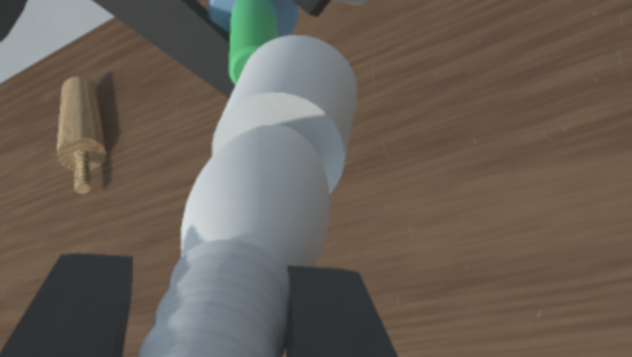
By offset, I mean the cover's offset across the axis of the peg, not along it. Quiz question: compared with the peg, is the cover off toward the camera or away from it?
Toward it
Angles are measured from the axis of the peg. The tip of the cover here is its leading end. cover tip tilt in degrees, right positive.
9
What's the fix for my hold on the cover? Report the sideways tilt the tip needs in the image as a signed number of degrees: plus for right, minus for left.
-9°
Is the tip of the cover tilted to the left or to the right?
The tip is tilted to the right.
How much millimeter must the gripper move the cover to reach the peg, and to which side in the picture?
6.4 mm to the left
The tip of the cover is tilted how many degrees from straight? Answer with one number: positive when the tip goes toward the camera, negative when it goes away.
-2°
